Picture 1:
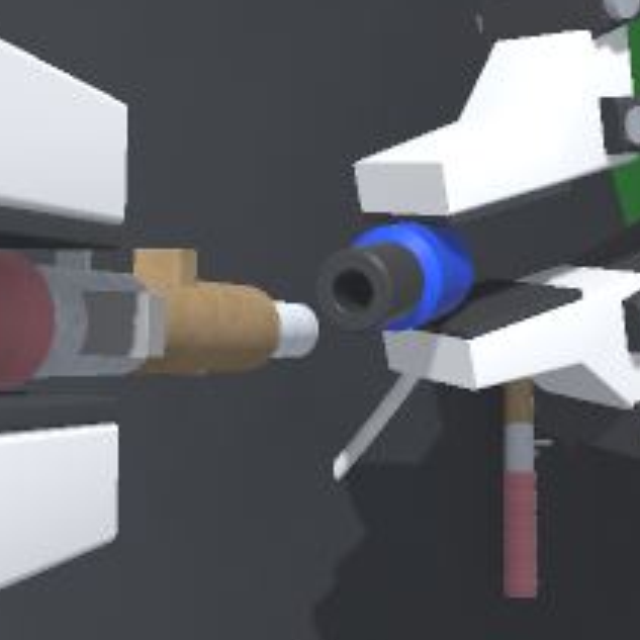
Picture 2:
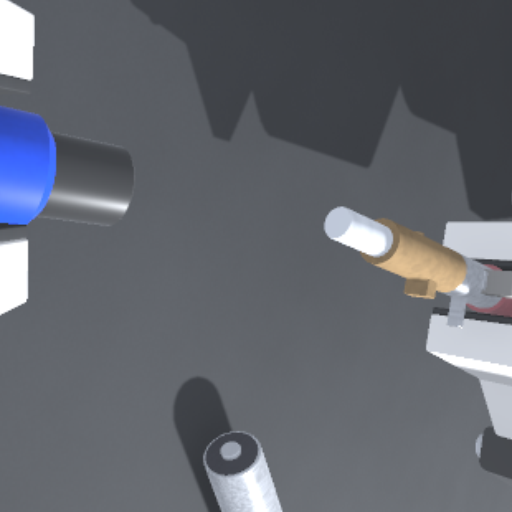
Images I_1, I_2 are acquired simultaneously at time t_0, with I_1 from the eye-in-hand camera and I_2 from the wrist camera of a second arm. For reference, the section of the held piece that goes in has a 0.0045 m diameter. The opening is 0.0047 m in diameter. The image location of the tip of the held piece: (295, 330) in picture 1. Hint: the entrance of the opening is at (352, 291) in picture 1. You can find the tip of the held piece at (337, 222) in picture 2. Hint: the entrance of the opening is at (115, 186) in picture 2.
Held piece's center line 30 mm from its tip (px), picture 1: (68, 322)
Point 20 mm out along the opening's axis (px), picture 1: (263, 319)
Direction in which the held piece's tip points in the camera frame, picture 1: [0.40, -0.02, 0.92]
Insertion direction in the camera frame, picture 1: [0.40, -0.19, 0.90]
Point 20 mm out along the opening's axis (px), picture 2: (245, 208)
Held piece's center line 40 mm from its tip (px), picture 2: (496, 293)
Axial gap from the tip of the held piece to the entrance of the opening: 29.0 mm
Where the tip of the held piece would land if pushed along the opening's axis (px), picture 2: (152, 190)
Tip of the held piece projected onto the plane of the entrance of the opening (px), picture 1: (421, 286)
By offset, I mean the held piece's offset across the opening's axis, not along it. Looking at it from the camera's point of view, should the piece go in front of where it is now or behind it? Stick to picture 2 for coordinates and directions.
behind
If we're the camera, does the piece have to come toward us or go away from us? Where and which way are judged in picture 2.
away from us
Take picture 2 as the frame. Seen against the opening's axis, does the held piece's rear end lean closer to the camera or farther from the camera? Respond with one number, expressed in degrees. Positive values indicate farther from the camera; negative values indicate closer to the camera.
-1
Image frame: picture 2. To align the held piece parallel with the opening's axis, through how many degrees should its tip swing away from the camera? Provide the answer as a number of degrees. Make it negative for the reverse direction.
-1
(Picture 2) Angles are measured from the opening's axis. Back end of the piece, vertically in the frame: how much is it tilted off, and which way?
10°, down
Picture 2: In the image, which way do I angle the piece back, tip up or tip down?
Tip down
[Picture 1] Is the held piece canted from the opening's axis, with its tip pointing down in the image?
Yes
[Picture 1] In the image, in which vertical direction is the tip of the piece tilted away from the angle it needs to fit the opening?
Down
